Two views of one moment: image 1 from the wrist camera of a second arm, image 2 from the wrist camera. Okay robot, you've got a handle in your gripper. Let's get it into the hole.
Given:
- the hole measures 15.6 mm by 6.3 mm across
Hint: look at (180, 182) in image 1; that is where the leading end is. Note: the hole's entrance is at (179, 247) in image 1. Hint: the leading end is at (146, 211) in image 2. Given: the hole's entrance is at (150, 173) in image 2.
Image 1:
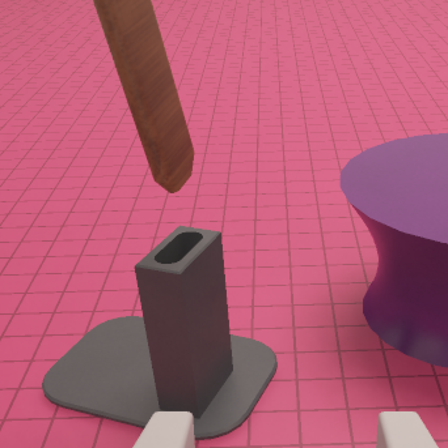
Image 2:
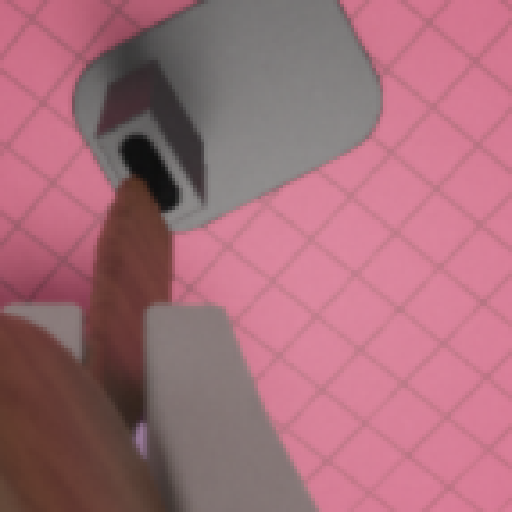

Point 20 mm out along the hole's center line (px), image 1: (167, 158)
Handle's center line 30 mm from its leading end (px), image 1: (133, 33)
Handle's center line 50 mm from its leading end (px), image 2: (136, 264)
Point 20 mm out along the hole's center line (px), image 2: (146, 210)
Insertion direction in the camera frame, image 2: [0.06, -0.30, 0.95]
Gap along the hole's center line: 14 mm
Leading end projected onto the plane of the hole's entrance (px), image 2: (149, 185)
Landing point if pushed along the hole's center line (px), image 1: (187, 244)
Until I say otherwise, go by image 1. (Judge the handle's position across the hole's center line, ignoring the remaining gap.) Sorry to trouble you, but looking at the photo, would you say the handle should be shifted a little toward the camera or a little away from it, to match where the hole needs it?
toward
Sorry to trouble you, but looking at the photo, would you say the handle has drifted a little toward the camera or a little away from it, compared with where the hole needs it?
away
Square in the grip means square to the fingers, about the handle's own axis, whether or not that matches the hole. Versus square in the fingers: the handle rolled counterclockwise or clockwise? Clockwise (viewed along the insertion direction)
Counterclockwise
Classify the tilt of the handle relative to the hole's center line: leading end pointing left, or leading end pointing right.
Right
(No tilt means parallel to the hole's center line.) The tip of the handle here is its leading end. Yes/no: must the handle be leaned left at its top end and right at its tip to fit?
no
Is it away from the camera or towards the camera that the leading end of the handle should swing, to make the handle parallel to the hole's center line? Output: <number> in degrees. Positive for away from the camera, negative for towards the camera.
-5
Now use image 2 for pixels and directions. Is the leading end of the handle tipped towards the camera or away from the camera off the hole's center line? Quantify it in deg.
Away, 11 degrees
